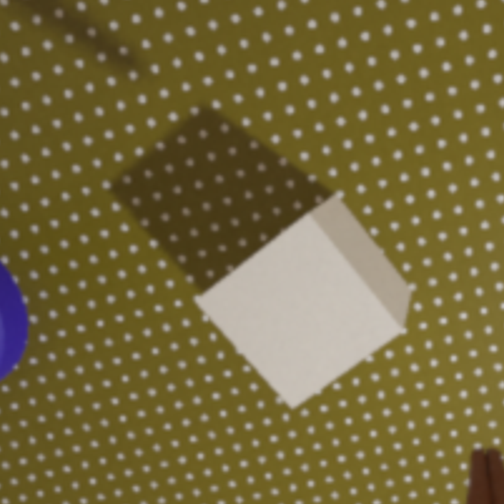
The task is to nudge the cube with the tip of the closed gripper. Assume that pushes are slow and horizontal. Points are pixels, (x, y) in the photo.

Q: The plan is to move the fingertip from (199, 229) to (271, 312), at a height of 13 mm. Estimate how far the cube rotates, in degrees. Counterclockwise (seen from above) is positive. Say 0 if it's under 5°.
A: 32
